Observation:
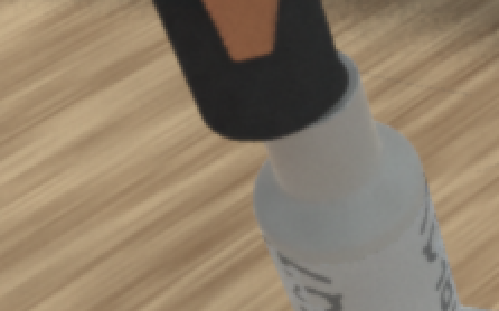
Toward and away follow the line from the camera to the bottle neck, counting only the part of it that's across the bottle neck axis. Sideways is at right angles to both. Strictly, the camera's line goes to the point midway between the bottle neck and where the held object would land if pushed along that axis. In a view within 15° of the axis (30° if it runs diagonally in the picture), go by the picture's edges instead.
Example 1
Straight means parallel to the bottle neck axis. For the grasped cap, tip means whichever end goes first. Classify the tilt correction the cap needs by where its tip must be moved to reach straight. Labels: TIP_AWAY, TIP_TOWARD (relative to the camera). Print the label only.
TIP_AWAY

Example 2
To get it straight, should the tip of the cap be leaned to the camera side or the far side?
Lean it 4° to the far side.

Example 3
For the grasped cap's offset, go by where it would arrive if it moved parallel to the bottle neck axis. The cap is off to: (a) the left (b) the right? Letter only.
a

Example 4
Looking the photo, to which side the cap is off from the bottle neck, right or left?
Left

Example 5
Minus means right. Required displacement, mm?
-5.3 mm
